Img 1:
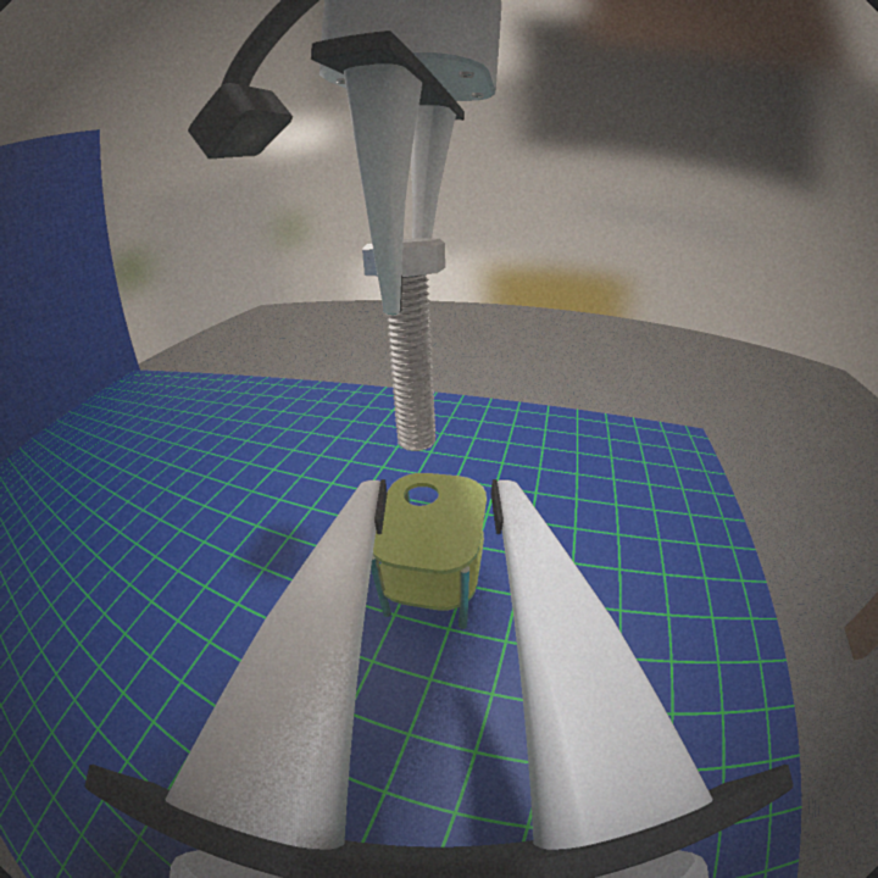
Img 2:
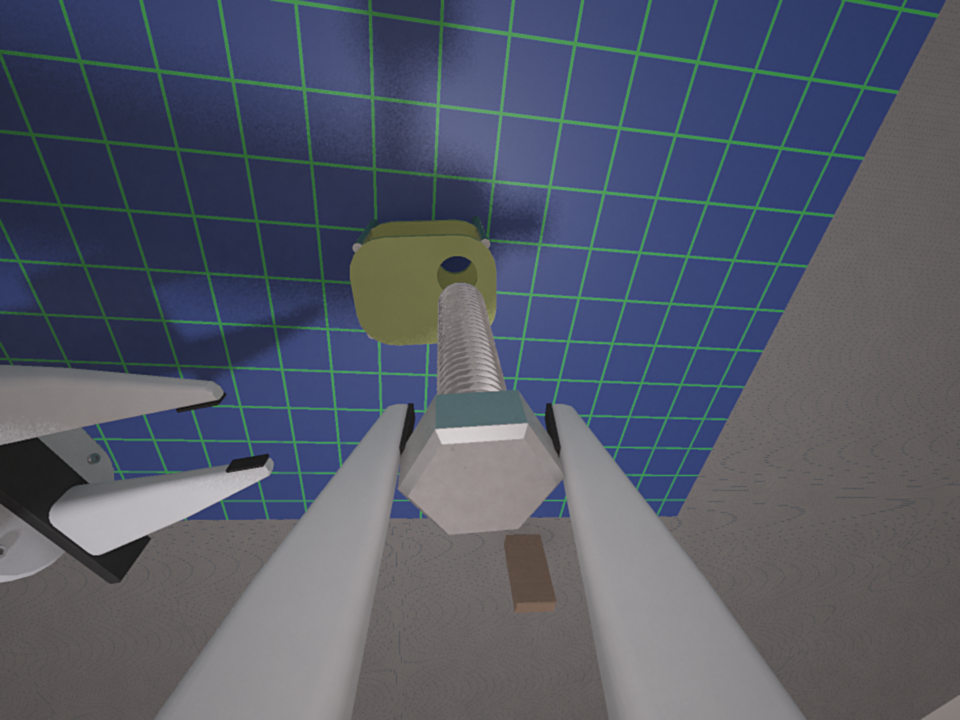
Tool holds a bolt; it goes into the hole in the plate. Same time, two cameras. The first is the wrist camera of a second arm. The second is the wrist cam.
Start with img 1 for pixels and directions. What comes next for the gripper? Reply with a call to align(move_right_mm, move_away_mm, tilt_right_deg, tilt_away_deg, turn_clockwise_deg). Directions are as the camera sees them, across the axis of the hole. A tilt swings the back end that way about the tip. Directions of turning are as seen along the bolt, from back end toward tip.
align(0.0, -0.1, 0, 0, 0)
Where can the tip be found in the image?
(417, 441)
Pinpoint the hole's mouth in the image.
(421, 493)
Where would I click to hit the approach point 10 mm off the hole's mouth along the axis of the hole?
(420, 480)
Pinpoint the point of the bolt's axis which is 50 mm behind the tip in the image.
(410, 350)
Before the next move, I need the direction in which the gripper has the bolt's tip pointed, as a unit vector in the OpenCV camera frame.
[0.03, 0.84, 0.54]
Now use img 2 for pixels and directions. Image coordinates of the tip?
(460, 303)
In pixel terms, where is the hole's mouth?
(457, 276)
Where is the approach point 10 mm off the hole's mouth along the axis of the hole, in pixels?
(458, 282)
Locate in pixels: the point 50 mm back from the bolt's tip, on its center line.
(468, 365)
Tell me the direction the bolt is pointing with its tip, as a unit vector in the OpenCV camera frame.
[-0.09, -0.51, 0.86]
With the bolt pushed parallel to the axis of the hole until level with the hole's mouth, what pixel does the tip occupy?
(457, 276)
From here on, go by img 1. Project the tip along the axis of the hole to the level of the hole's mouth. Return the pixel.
(421, 493)
